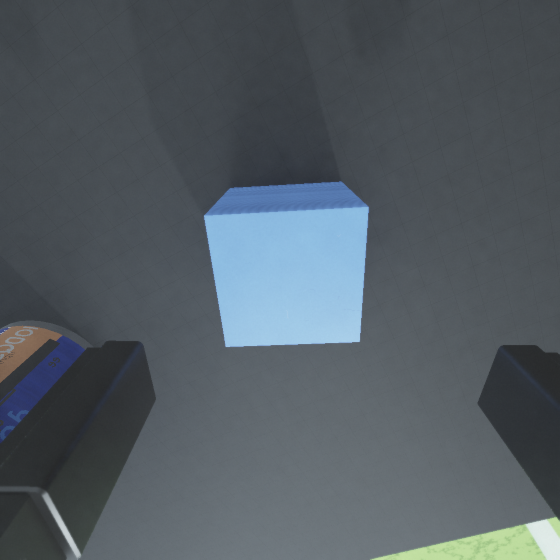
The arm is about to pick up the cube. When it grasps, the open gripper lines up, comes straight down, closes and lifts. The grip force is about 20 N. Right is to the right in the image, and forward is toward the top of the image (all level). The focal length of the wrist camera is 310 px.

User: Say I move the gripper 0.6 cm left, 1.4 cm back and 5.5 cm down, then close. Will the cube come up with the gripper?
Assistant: No.

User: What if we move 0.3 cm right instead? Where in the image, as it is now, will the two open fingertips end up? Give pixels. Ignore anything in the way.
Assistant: (160, 372) and (496, 376)

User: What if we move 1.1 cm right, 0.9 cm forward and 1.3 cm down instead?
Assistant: (195, 323) and (505, 326)
